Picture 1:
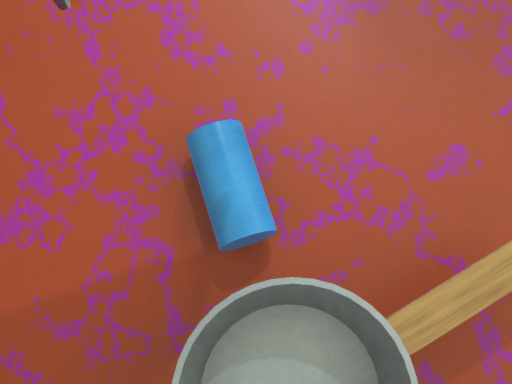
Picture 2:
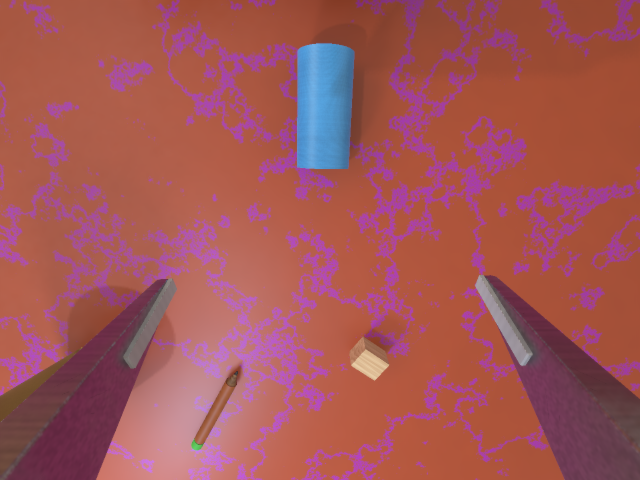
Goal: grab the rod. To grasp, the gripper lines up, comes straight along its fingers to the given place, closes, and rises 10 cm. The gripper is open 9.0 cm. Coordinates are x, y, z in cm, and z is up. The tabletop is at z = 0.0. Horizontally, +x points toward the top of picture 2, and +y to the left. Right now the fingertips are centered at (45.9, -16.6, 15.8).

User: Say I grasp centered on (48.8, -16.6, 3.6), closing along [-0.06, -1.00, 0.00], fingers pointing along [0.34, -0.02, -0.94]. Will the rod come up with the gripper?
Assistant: No.
